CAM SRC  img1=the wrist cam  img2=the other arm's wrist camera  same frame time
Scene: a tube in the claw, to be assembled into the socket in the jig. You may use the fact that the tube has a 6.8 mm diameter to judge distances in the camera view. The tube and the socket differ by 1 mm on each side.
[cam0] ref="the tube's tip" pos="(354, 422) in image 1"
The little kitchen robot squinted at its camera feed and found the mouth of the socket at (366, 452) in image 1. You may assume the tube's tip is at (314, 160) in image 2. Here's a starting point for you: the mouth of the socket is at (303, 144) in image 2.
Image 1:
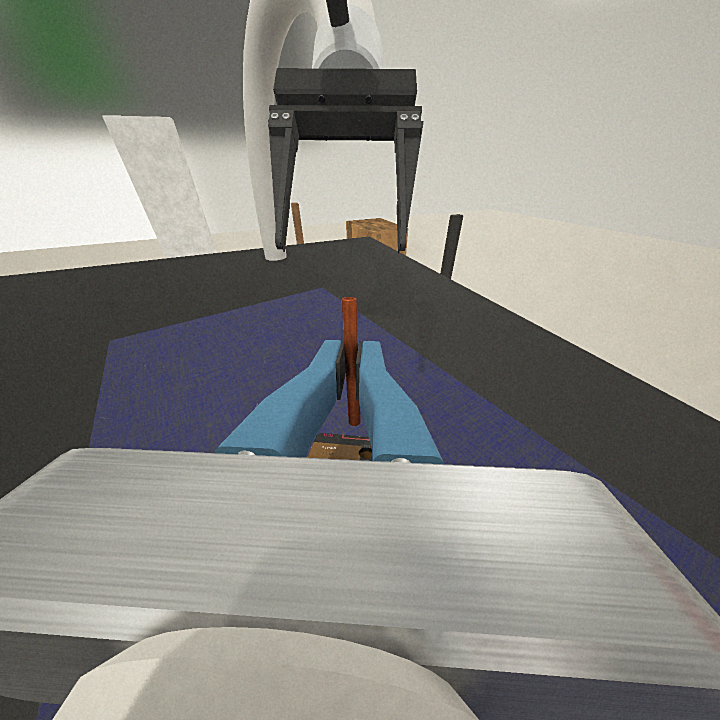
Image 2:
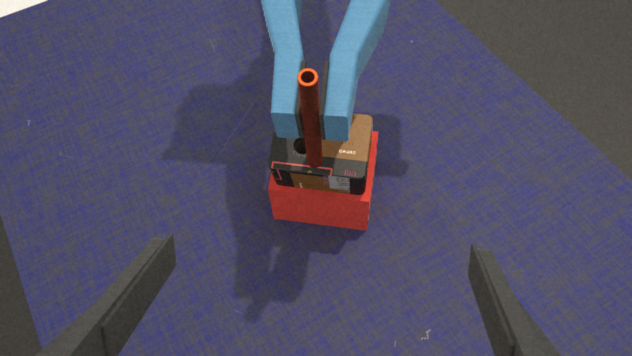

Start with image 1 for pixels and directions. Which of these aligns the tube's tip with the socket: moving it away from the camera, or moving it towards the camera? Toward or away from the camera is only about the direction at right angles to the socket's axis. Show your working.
Image 1: tip at (354, 422), socket at (366, 452)
Image 2: tip at (314, 160), socket at (303, 144)
Let g be the gap along the axis, d the offset away from image 1's camera, and s the offset to the right in image 1
s ≈ -6.9 mm
In image 1 it looks 16.0 mm out along the axis: 0.74 g + 0.67 d + 0.02 s = 16.0
In image 2 it looks -8.1 mm out along the axis: 0.39 g - 0.88 d + 0.25 s = -8.1
Solving: g = 10.9 mm, d = 12.1 mm
Answer: Towards
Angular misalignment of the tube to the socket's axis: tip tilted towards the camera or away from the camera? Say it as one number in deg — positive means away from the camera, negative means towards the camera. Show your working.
Tip at (354, 422)
50 mm back along its center line: (350, 340)
If it were straight, that would be at (354, 338)
The difference has a component of 1.3 px towards the camera
At about 0.65 px/mm, that's 1.3 / 0.65 = 2.0 mm
Its tail end leans asin(2.0 / 50) = 2° that way, so its tip points away from the camera
Answer: 2
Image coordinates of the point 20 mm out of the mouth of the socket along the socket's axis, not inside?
(367, 421)
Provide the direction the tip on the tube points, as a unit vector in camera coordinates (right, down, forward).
[0.03, 0.90, 0.43]
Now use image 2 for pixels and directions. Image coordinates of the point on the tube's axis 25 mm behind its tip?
(312, 136)
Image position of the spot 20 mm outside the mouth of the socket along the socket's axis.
(298, 127)
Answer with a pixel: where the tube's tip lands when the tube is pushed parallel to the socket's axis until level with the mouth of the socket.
(316, 169)
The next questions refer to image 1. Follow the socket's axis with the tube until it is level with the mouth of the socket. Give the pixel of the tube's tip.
(354, 437)
